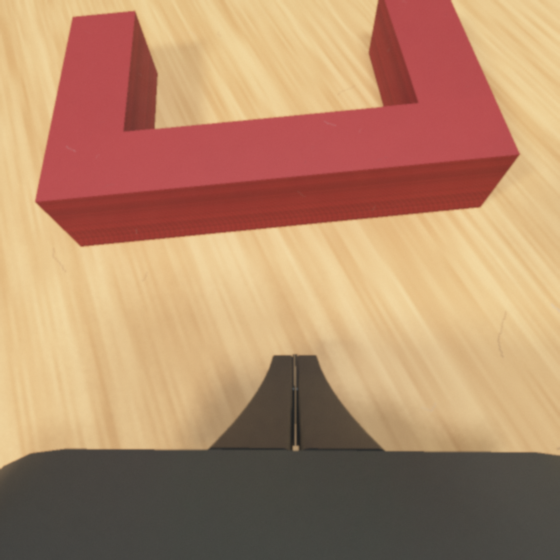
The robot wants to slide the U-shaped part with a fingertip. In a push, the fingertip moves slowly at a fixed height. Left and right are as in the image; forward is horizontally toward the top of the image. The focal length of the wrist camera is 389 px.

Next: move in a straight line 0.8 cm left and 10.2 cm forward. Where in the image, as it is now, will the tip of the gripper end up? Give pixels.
(270, 127)

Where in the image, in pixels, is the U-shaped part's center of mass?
(271, 130)

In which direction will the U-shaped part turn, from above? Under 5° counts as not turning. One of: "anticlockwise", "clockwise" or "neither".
neither
